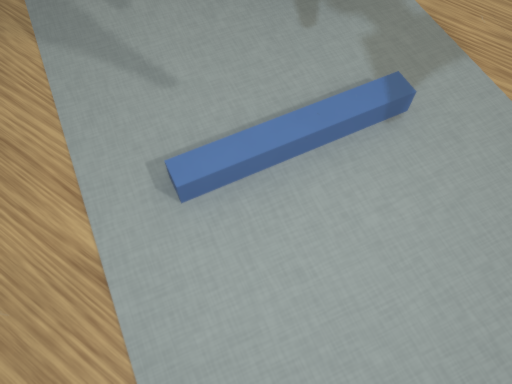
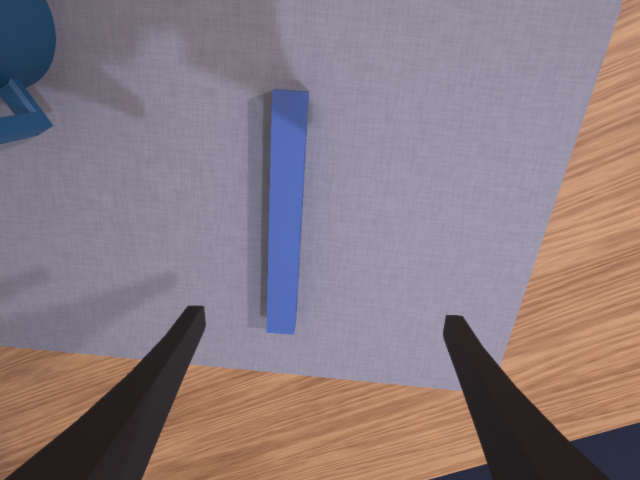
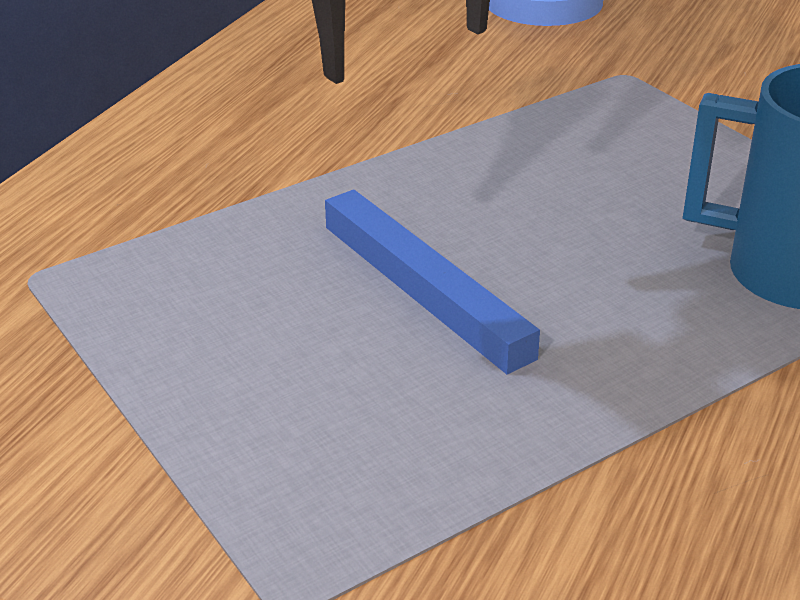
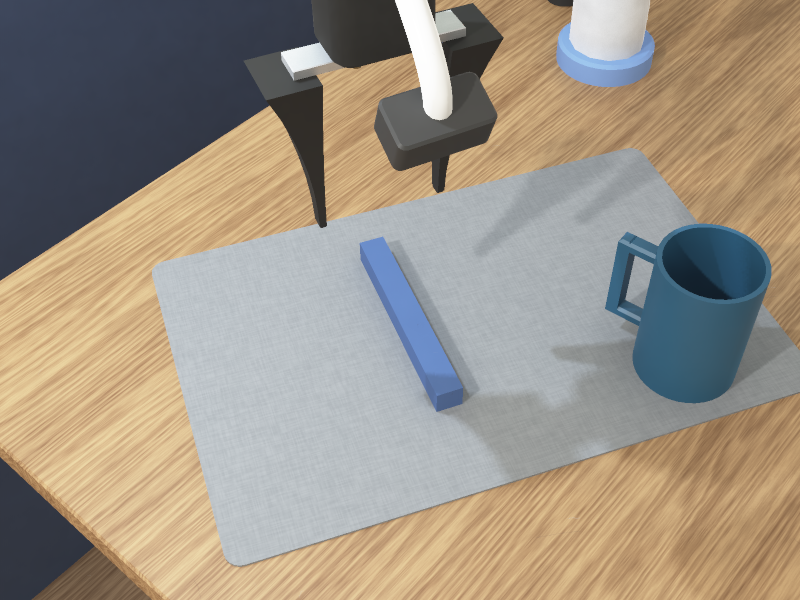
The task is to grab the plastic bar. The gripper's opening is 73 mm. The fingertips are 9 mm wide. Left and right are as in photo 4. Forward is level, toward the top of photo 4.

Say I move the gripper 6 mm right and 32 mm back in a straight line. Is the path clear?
Yes.
